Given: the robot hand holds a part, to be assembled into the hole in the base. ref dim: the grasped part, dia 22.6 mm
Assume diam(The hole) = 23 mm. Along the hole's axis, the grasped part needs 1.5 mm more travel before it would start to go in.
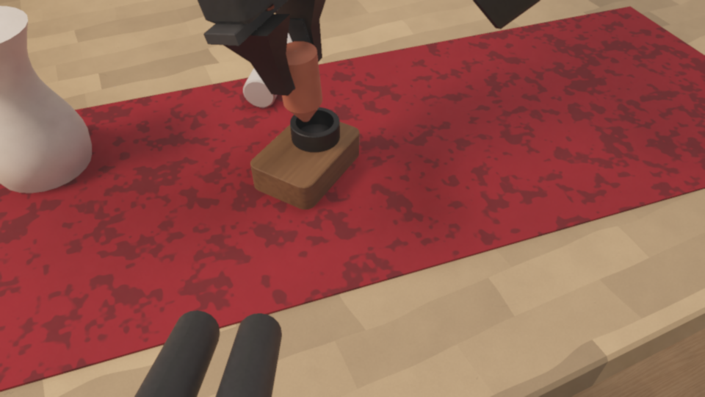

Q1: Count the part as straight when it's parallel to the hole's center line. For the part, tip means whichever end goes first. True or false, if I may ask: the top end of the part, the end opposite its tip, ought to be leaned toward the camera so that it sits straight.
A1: False
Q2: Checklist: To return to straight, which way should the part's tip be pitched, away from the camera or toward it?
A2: The tip should be pitched 2.2° toward the camera.
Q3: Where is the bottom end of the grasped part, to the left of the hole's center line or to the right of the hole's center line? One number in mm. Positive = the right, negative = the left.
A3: -5
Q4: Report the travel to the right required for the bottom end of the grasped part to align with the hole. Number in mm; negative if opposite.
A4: 5
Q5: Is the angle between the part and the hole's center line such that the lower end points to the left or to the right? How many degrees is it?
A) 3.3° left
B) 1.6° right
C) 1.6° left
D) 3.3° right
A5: D
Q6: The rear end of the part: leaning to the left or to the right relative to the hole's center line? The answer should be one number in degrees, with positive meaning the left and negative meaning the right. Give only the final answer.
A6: 3.3
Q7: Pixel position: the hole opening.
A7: (314, 121)
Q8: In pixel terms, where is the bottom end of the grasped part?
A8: (305, 119)
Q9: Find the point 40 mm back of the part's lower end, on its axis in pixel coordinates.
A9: (297, 61)
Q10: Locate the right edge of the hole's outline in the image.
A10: (333, 120)
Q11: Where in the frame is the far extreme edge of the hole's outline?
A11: (313, 109)
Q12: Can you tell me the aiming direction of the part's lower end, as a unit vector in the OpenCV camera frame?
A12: [0.06, 0.67, 0.74]
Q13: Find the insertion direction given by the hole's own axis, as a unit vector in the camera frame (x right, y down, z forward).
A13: [0.00, 0.70, 0.71]
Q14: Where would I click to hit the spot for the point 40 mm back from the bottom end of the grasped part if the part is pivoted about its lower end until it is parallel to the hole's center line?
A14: (301, 59)
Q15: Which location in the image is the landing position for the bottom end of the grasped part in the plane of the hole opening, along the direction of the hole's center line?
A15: (305, 121)
